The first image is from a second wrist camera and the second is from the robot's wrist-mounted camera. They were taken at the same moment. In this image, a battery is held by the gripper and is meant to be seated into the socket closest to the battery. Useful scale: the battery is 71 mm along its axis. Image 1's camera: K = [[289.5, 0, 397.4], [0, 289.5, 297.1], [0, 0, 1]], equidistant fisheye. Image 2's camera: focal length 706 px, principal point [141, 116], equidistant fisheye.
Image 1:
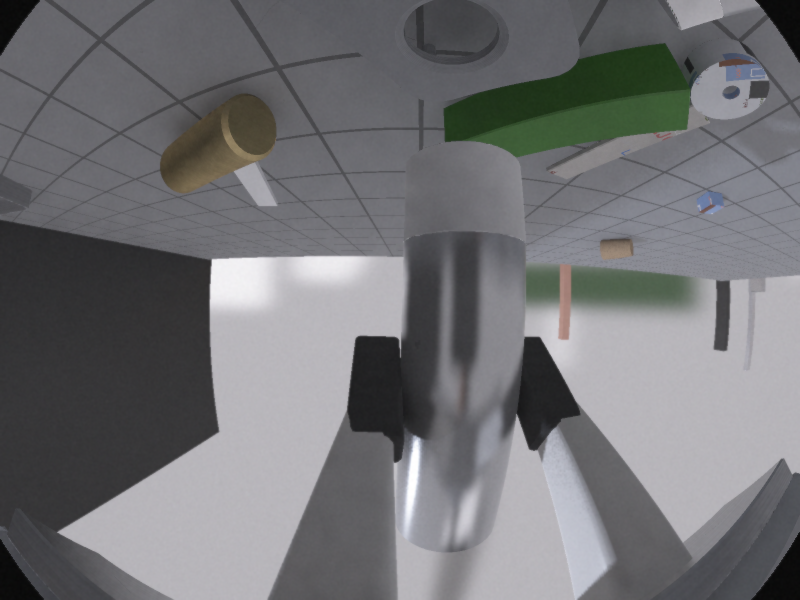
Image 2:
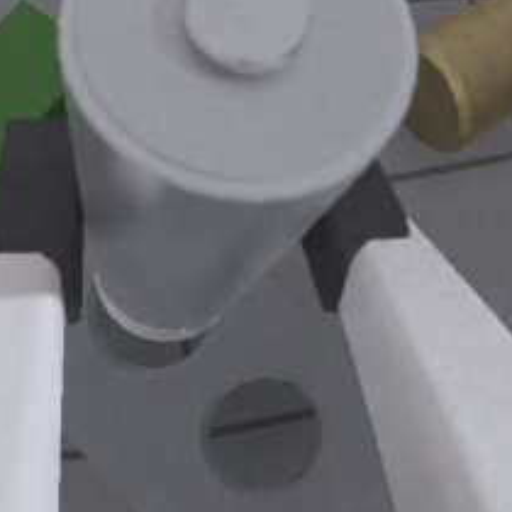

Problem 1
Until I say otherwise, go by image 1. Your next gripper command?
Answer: It's lined up and straight, so slide it straight in.
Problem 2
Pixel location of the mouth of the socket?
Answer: [452, 38]
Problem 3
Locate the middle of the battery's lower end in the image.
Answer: [462, 168]
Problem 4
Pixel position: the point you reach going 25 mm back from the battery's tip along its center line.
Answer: [463, 306]
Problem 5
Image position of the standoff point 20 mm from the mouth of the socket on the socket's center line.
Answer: [458, 94]
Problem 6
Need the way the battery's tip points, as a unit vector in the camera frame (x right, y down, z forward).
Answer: [0.03, -1.00, 0.01]
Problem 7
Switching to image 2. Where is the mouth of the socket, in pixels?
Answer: [154, 309]
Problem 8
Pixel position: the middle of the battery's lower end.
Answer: [166, 271]
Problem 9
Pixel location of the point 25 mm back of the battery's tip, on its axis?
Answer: [180, 228]
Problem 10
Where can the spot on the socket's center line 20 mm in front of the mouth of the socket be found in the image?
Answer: [159, 293]
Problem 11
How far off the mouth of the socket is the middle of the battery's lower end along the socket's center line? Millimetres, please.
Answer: 38 mm
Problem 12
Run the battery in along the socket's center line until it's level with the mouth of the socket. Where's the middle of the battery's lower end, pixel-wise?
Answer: [154, 308]
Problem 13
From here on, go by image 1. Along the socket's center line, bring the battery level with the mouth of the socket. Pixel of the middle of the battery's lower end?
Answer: [452, 39]
